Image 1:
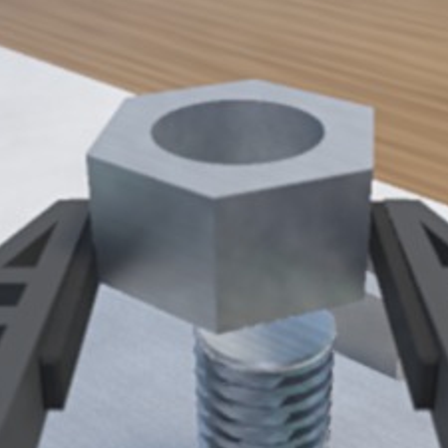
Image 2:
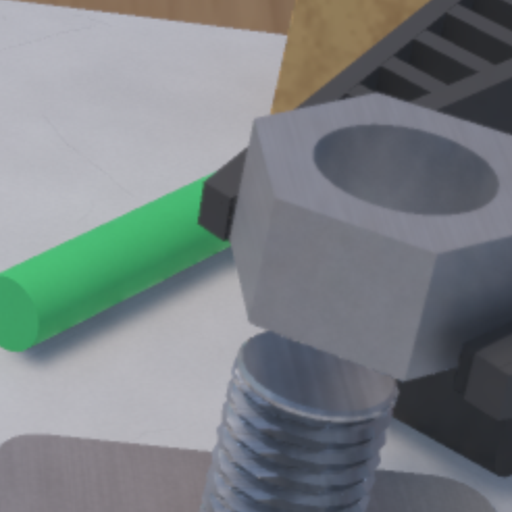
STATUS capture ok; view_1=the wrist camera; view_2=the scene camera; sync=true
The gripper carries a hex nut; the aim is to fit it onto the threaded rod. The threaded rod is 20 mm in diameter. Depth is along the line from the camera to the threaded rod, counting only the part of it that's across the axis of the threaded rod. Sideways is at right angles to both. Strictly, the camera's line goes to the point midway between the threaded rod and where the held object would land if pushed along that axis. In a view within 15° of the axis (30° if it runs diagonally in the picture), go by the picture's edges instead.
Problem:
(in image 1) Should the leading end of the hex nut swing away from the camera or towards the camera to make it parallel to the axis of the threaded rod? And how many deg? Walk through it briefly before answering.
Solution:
If it were straight, the hex nut would be seen about 58° from end-on
It's seen about 60° from end-on
Its rear end leans 60 - 58 = 2° away from the camera, so its leading end points towards the camera
Answer: Away, 2 degrees
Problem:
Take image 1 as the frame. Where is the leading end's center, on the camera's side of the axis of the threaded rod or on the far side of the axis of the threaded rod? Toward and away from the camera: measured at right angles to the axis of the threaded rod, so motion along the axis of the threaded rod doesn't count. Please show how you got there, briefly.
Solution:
Image 1: leading end at (238, 253), threaded rod at (265, 321)
Image 2: leading end at (374, 293), threaded rod at (317, 368)
Let g be the gap along the axis, d the offset away from image 1's camera, and s the offset to the right in image 1
s ≈ -3.6 mm
In image 1 it looks 8.5 mm out along the axis: 0.81 g + 0.59 d + 0.01 s = 8.5
In image 2 it looks 10.3 mm out along the axis: 0.86 g - 0.41 d + 0.31 s = 10.3
Solving: g = 12.2 mm, d = -2.3 mm
Answer: Camera's side
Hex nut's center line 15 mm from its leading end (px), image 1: (237, 144)
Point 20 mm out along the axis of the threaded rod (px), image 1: (267, 191)
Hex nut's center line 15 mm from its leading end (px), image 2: (401, 183)
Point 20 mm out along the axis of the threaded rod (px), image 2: (353, 226)
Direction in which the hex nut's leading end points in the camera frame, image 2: [-0.05, 0.85, 0.52]
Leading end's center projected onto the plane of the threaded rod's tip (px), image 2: (352, 378)
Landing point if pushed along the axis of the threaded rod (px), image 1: (238, 331)
